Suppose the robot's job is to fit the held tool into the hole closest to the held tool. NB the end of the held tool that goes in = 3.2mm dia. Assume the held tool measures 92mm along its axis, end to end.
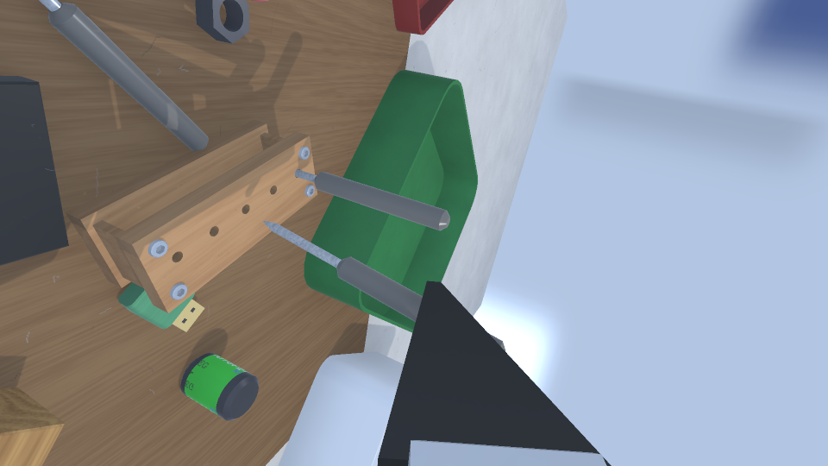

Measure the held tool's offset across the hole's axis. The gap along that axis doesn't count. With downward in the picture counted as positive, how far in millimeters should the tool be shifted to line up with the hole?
-1.7 mm
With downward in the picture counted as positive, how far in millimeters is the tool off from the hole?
+1.7 mm
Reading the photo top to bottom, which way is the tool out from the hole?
Toward the bottom
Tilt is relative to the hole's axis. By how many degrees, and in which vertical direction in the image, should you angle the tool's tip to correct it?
7.2° down
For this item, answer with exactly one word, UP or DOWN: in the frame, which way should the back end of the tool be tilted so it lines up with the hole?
UP
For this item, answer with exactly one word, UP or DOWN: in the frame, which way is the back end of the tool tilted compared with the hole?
DOWN
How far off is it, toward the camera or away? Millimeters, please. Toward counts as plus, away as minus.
+2.3 mm
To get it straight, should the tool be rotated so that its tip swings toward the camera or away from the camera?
Away from the camera
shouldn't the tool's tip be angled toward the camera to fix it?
no
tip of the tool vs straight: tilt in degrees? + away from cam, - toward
-4.4°
